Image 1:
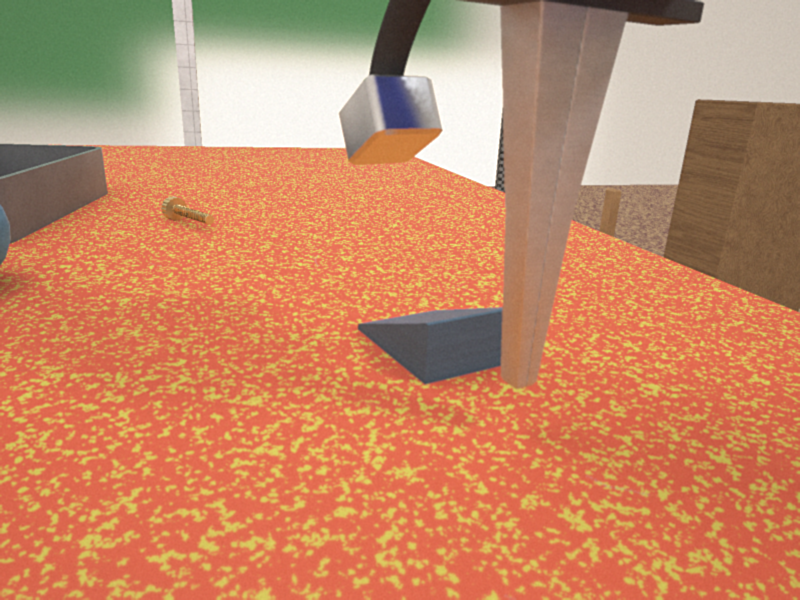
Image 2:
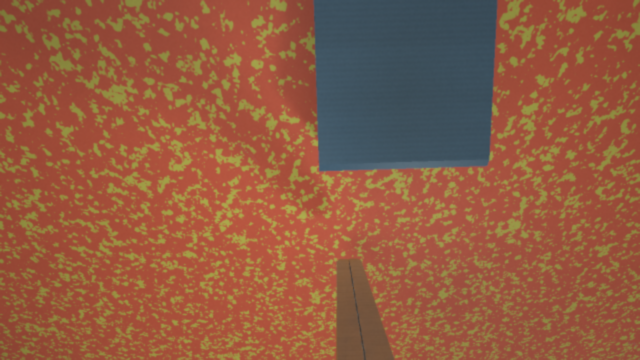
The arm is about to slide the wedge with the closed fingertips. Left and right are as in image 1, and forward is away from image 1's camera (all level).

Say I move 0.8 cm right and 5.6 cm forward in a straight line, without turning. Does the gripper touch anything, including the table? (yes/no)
yes
